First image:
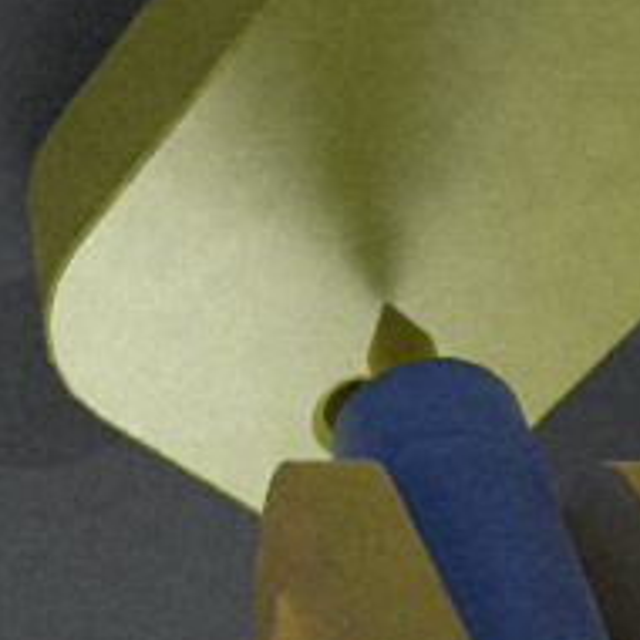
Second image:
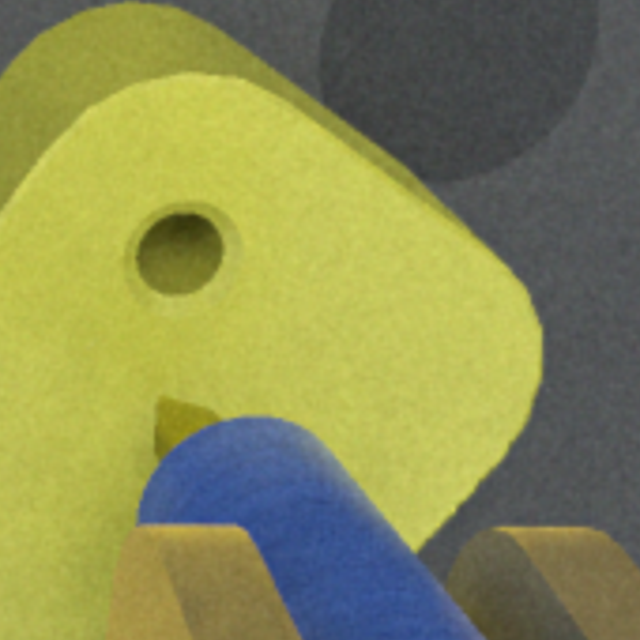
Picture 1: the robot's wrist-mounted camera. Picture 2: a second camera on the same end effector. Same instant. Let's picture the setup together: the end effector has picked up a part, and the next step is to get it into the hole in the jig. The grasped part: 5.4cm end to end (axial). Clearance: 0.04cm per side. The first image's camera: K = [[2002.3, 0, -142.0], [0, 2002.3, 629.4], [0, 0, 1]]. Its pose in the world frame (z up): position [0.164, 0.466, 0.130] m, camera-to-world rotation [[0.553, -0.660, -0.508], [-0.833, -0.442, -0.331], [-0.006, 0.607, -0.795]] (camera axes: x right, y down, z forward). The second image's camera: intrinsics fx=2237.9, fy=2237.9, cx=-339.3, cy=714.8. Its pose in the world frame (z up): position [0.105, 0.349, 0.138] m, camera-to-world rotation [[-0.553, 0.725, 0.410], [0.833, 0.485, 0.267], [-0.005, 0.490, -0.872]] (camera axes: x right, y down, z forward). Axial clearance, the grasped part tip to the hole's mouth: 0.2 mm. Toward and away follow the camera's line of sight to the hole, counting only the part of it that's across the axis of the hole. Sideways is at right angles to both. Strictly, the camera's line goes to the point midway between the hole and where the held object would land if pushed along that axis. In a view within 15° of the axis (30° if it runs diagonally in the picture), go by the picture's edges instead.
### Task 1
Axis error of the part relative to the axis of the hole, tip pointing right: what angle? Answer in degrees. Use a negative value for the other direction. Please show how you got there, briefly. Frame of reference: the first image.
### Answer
Tip at [387, 307]
30 mm back along its center line: [464, 567]
If it were straight, that would be at [498, 569]
The difference has a component of 31.4 px left
At about 19.06 px/mm, that's 31.4 / 19.06 = 1.6 mm
Its back end leans asin(1.6 / 30) = 3° that way, so its tip points right
So: +3
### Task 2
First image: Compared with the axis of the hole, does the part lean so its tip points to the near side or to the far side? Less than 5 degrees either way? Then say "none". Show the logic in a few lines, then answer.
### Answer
If it were straight, the part would be seen about 31° from end-on
It's seen about 30° from end-on
Its back end leans 31 - 30 = 1° to the near side, so its tip points to the far side
So: none
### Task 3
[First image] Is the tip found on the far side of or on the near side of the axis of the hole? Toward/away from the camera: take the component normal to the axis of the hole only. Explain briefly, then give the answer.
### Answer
The first image: tip at [387, 307], hole at [362, 417]
The second image: tip at [162, 400], hole at [183, 259]
Let g be the gap along the axis, d the offset away from the first image's camera, and s the offset to the right in the first image
s ≈ 4.1 mm
In the first image it looks -6.3 mm out along the axis: 0.56 g + 0.83 d - 0.02 s = -6.3
In the second image it looks 6.4 mm out along the axis: 0.37 g - 0.92 d - 0.15 s = 6.4
Solving: g = 0.1 mm, d = -7.6 mm
So: near side
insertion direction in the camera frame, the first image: [0.01, -0.61, 0.79]
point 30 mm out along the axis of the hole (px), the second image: [309, 459]
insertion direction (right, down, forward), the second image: [0.01, -0.49, 0.87]
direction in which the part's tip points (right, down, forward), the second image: [-0.06, -0.49, 0.87]
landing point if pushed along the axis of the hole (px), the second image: [162, 399]
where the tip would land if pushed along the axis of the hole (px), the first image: [386, 305]
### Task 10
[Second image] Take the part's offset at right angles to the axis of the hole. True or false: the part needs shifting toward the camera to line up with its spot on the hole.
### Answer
True
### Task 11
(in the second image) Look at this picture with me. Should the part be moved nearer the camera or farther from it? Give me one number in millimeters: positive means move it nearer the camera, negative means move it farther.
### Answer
+7.1 mm
